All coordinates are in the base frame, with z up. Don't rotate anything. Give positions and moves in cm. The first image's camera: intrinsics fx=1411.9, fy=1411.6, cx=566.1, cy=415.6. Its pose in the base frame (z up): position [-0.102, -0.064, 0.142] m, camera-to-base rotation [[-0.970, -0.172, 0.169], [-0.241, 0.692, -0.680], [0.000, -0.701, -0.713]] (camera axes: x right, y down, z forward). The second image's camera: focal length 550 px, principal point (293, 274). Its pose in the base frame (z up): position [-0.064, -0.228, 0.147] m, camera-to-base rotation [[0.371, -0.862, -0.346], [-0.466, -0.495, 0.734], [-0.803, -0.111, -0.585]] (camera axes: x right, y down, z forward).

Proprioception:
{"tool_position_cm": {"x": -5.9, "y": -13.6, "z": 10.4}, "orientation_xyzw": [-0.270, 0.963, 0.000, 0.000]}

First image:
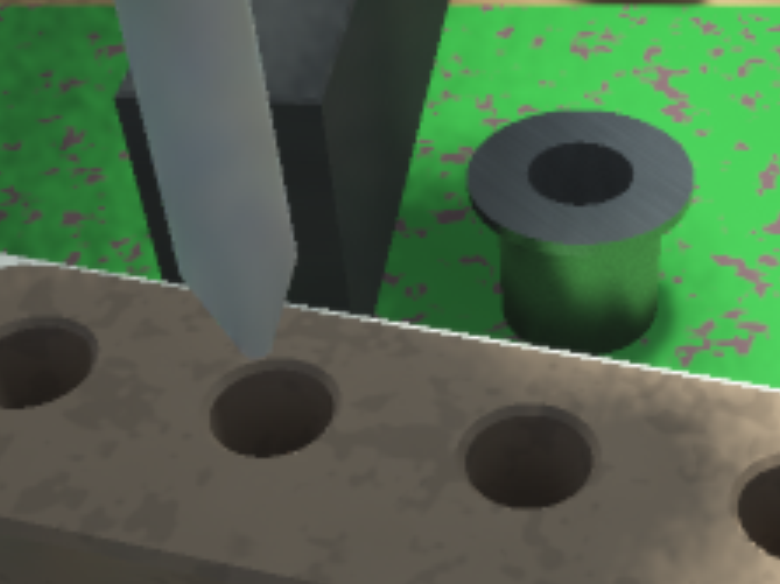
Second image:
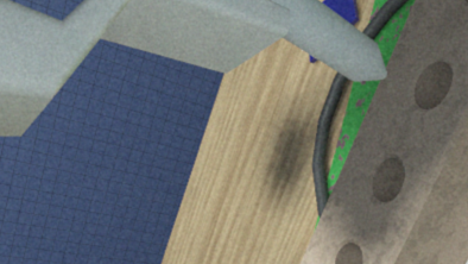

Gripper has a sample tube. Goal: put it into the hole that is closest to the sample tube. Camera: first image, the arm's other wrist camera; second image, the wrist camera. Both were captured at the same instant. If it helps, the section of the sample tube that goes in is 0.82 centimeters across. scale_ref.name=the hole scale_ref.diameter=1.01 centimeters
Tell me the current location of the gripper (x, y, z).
{"x": -5.9, "y": -13.6, "z": 10.4}
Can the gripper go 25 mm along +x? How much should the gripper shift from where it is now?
{"x": 2.5, "y": 0.0, "z": 0.0}
